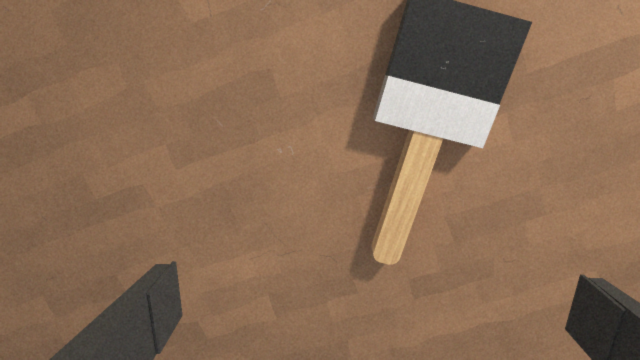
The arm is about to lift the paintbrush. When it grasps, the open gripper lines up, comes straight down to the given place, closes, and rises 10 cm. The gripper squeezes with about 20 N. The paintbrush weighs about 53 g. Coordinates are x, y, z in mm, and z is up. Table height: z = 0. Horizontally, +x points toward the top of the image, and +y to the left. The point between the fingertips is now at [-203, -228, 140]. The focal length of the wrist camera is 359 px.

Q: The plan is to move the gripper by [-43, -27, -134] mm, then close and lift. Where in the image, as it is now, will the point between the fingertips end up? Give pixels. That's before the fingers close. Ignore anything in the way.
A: [388, 227]

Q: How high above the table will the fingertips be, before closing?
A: 6 mm

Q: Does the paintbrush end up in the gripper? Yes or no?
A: Yes

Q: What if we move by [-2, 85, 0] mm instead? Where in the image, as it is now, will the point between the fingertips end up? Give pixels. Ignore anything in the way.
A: [71, 295]

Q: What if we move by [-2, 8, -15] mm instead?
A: [342, 270]

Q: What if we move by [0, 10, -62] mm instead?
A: [333, 207]
